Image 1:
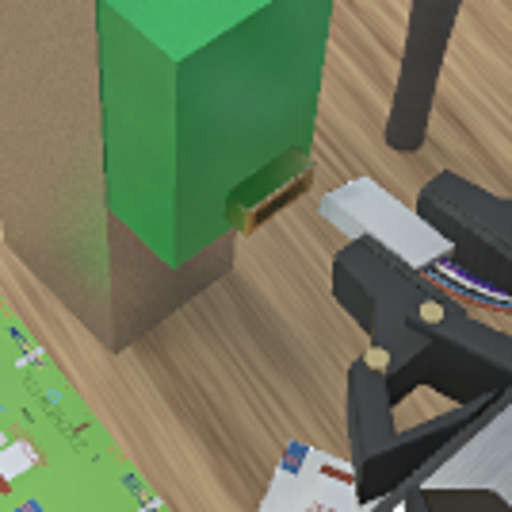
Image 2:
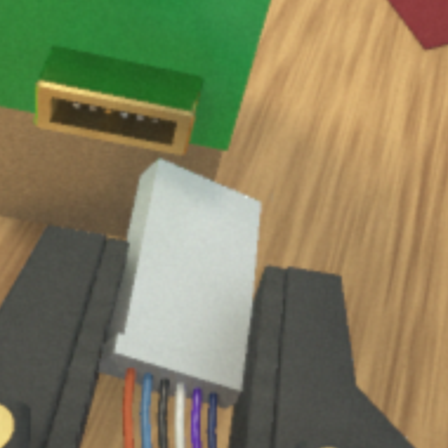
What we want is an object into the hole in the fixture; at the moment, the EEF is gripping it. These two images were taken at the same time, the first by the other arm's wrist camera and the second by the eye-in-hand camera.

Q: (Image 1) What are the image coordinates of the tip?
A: [340, 192]

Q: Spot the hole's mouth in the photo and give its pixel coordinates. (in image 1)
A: [281, 200]

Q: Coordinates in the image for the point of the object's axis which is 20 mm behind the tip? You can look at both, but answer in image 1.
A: [413, 250]

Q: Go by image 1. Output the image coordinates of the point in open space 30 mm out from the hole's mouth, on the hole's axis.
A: [386, 294]

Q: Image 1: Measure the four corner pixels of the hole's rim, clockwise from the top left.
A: [254, 213], [309, 173], [307, 188], [253, 228]

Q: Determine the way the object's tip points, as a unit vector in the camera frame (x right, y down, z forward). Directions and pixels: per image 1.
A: [-0.69, -0.60, 0.40]

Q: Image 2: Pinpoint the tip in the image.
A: [202, 187]

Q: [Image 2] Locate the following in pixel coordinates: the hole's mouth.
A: [113, 122]

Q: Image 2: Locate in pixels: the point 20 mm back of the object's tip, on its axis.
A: [179, 337]

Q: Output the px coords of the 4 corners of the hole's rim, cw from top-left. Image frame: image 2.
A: [51, 96], [177, 121], [172, 145], [49, 122]

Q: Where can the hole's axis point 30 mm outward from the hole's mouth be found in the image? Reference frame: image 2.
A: [42, 348]

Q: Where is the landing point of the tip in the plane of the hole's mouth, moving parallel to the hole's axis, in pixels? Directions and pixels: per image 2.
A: [208, 154]

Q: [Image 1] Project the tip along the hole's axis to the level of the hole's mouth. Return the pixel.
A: [323, 177]

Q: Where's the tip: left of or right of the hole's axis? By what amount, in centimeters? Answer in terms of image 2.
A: right, 1.27 cm

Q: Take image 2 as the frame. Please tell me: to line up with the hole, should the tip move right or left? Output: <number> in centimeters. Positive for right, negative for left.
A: -1.27

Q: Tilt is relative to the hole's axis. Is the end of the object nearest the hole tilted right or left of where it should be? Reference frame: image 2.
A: left

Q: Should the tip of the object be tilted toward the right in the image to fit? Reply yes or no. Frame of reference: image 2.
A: yes

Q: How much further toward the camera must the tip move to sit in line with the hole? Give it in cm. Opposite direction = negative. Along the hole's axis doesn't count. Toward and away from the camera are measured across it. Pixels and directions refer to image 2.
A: 0.25

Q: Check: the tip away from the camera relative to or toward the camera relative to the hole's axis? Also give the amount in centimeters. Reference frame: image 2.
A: away, 0.25 cm

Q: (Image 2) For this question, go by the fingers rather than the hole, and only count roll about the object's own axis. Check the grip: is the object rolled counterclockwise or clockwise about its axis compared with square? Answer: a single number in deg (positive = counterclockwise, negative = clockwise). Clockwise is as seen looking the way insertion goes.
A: -23

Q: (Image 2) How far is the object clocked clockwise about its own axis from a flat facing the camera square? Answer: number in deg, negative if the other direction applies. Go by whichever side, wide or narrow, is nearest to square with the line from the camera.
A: 27

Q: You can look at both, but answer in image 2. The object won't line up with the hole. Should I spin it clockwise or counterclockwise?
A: Spin it 23° counterclockwise.
